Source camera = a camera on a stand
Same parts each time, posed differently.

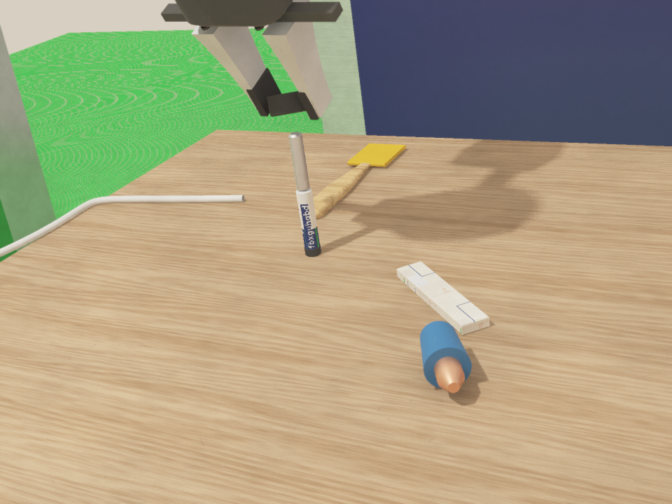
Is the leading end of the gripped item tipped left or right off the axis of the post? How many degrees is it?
1° right
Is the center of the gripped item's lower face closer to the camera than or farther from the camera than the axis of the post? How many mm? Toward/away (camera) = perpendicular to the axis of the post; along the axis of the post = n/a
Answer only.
2.5 mm farther
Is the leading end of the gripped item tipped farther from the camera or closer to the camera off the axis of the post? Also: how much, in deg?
17° closer
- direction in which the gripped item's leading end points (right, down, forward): [0.17, 0.97, 0.16]
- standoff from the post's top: 10.8 mm

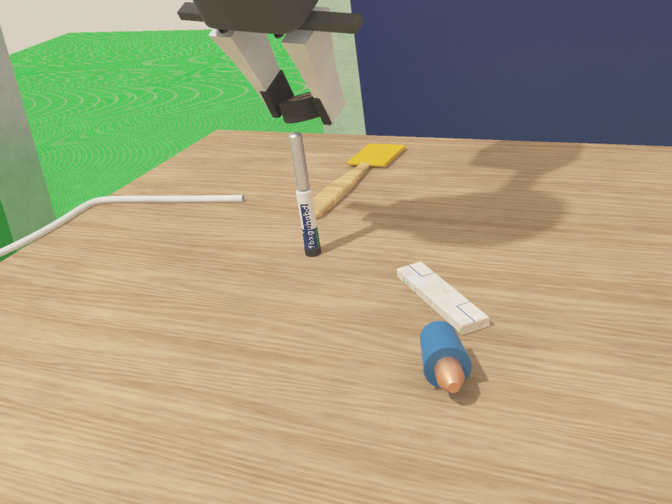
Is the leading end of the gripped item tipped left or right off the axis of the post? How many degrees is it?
7° right
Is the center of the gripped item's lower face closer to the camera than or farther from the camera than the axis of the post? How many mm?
2.2 mm farther
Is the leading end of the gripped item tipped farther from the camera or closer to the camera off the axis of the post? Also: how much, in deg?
9° closer
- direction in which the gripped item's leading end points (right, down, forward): [0.25, 0.92, 0.29]
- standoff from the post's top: 7.9 mm

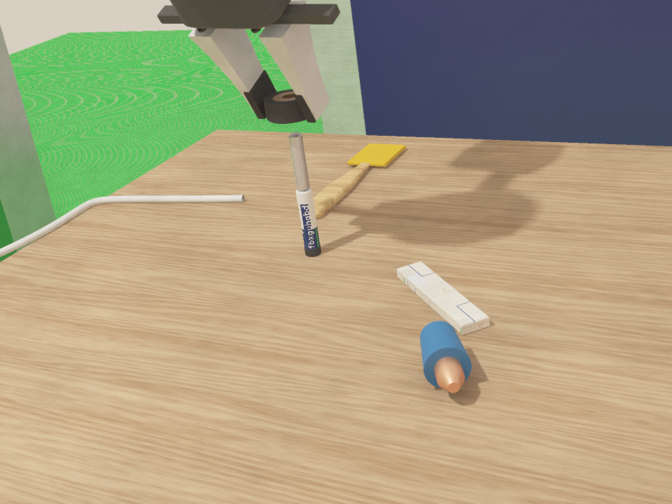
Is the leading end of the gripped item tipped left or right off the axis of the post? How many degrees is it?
0°
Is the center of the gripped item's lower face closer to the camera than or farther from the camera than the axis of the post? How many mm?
0.0 mm
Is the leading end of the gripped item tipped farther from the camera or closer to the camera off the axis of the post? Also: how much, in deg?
0°
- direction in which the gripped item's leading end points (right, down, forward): [0.12, 0.89, 0.43]
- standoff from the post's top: 10.1 mm

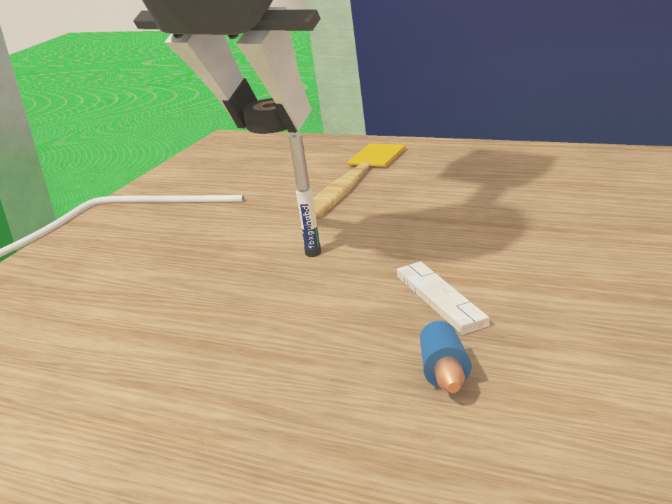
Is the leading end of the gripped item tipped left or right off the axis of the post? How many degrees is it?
1° left
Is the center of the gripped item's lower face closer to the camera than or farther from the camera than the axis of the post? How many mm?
16.5 mm closer
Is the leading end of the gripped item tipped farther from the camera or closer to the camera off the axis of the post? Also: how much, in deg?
1° closer
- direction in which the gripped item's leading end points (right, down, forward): [0.11, 0.90, 0.42]
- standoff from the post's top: 11.4 mm

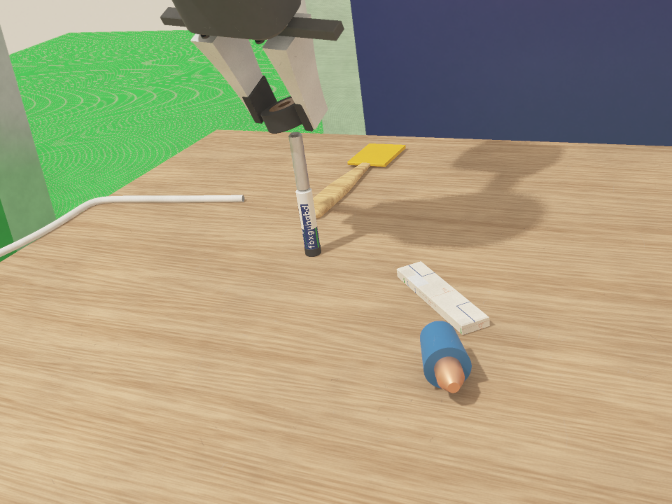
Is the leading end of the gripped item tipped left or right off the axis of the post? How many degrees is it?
15° right
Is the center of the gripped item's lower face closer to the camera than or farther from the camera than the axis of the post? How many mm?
3.2 mm farther
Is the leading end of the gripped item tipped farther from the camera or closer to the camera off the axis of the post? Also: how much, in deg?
3° closer
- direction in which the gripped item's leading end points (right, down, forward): [0.38, 0.84, 0.38]
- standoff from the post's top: 5.4 mm

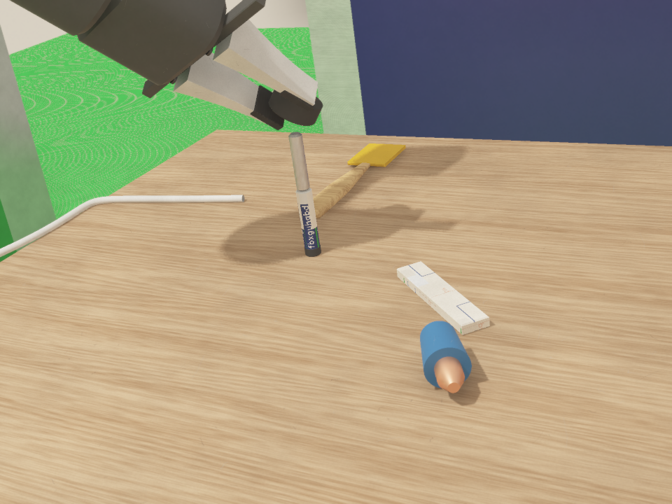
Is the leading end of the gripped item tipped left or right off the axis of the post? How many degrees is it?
31° left
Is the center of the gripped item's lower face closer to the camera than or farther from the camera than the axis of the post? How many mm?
7.6 mm farther
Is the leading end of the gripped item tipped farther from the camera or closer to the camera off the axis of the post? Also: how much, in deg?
8° farther
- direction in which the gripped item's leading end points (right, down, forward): [-0.41, 0.79, 0.45]
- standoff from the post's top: 9.4 mm
